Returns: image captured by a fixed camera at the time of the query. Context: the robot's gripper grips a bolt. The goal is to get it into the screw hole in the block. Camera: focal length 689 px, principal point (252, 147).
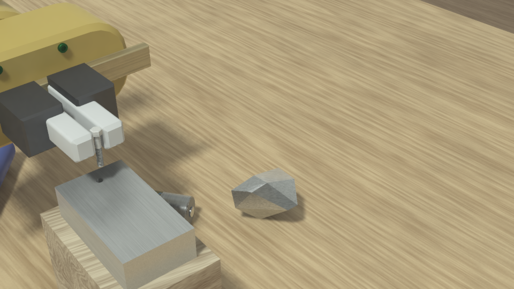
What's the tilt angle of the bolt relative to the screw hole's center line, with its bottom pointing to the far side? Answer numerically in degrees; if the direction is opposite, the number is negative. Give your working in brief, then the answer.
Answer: Bottom at (100, 165)
10 mm back along its center line: (98, 146)
If it were straight, that would be at (97, 147)
The difference has a component of 0.4 px to the far side
At about 1.25 px/mm, that's 0.4 / 1.25 = 0.3 mm
Its top leans asin(0.3 / 10) = 2° that way, so its bottom points to the near side
Final answer: -2

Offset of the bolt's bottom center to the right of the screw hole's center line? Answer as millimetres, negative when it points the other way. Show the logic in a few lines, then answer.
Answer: Bottom at (100, 165), screw hole at (99, 180)
Gap along the axis ≈ 10.1 mm
Pushed straight in, it lands at (103, 182)
Its miss has a component of 3.5 px right
Scale that way ≈ 2.2 px/mm
Offset = 3.5 / 2.2 = 1.6 mm
Final answer: 1.6

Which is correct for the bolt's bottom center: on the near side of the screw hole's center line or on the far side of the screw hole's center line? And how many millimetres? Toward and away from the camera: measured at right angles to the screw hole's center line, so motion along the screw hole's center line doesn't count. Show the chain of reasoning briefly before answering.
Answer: Bottom at (100, 165), screw hole at (99, 180)
Gap along the axis ≈ 10.1 mm
Pushed straight in, it lands at (103, 182)
Its miss has a component of 2.9 px to the near side
Scale that way ≈ 1.28 px/mm
Offset = 2.9 / 1.28 = 2.3 mm
Final answer: 2.3 mm to the near side

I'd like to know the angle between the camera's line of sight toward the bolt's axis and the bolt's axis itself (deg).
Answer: 56

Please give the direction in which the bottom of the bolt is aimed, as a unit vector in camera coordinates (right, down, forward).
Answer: [-0.01, 0.84, 0.54]

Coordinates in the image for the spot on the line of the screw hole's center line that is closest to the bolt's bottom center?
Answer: (96, 163)
